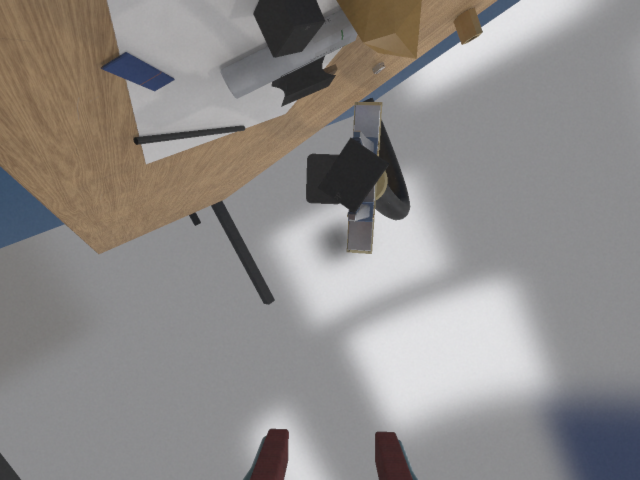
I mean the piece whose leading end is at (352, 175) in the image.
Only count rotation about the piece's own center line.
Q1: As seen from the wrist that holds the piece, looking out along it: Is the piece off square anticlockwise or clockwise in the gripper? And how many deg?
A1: 32° anticlockwise

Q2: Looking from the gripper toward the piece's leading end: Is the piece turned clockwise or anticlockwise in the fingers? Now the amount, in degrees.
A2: 32° anticlockwise

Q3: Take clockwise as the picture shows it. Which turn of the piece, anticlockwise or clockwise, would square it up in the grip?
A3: Anticlockwise

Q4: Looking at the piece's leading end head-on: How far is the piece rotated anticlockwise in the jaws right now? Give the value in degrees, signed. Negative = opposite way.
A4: -32
